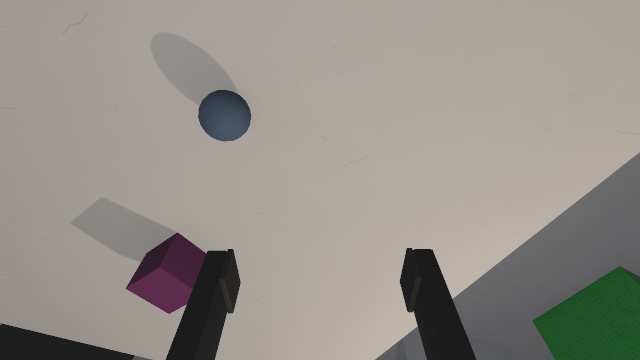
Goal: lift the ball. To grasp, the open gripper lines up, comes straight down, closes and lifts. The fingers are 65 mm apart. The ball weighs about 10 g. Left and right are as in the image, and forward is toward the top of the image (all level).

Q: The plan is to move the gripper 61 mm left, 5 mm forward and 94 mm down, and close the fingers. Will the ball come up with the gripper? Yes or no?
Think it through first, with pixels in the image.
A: Open fingertips: (170, 143) and (274, 142)
Their height above the table: 25 mm
Way in: clear.
The fingers overlap it by 6 mm from their tips.
They meet a corner or a slope.
That's too steep for friction to hold.
Answer: No

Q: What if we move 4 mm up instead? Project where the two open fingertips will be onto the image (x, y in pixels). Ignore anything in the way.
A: (235, 274) and (405, 273)

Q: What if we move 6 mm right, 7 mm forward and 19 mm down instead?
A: (257, 219) and (408, 218)

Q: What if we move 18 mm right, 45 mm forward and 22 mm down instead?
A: (279, 138) and (455, 136)

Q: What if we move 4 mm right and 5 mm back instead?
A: (248, 273) and (410, 272)

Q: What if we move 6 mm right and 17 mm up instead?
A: (245, 304) and (431, 302)

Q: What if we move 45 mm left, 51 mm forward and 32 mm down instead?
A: (120, 112) and (287, 111)

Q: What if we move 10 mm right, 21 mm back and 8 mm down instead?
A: (270, 283) and (414, 282)

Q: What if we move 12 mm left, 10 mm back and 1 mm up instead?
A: (211, 284) and (371, 283)
